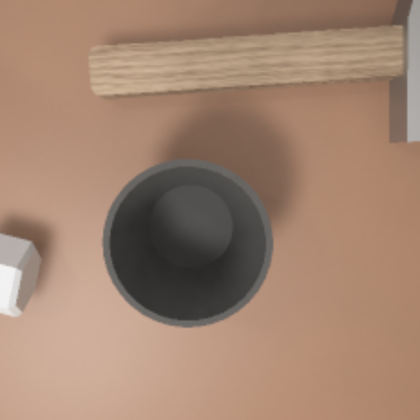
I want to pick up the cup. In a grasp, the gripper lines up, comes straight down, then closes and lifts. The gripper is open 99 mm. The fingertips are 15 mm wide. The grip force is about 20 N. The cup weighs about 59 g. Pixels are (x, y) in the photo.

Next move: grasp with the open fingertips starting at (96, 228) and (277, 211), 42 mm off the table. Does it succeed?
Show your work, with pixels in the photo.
Way in: clear.
The fingers overlap it by 30 mm from their tips.
Width at the pads: 77 mm
Once gripped, the pads press on it head-on.
Weight: about 59 g
Center of mass: (189, 234), 9 mm horizontally from the middle of where it's gripped
The pads can hold that.
Answer: Yes
